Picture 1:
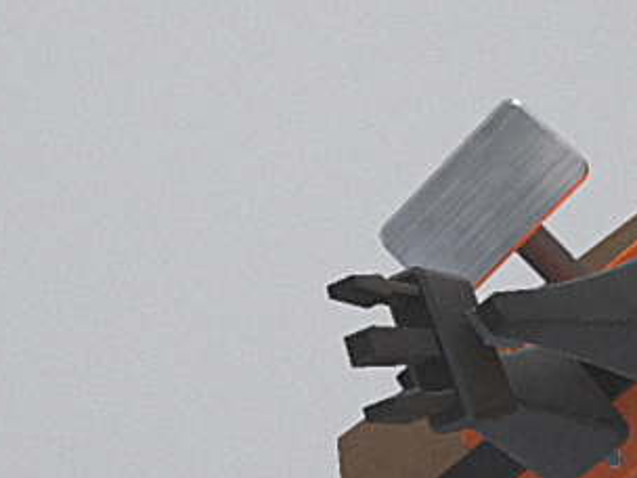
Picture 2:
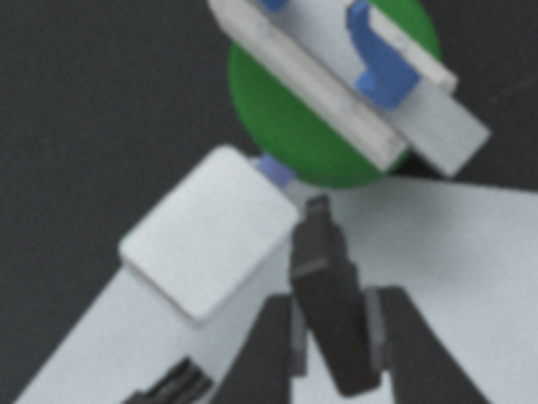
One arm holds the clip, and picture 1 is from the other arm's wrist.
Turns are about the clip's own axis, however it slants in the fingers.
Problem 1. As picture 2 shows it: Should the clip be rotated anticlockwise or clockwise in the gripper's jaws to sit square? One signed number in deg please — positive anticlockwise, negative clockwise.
-18

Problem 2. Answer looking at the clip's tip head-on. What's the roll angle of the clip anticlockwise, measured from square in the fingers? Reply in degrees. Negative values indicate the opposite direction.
-18

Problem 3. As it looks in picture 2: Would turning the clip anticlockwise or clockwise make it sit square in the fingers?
Clockwise
